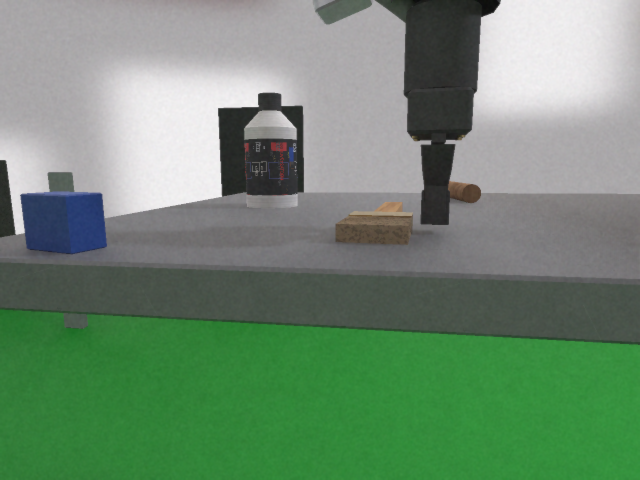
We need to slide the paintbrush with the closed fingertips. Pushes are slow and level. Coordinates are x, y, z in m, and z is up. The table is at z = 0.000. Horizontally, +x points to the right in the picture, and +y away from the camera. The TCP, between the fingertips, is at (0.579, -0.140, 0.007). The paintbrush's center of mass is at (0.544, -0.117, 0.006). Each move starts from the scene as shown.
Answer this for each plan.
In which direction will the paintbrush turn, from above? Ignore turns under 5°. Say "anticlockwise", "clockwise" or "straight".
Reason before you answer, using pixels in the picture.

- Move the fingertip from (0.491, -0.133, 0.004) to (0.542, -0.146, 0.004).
Center of mass: (383, 220)
Path: (316, 226) to (385, 228)
Looking along the push, its line passes 0.029 m right of the center of mass.
Pushing on the right turns it counterclockwise.
Answer: anticlockwise

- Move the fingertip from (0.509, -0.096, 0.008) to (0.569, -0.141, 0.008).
Center of mass: (383, 220)
Path: (338, 214) to (421, 221)
Looking along the push, its line passes 0.004 m right of the center of mass.
That leaves almost no lever to turn it.
Answer: straight
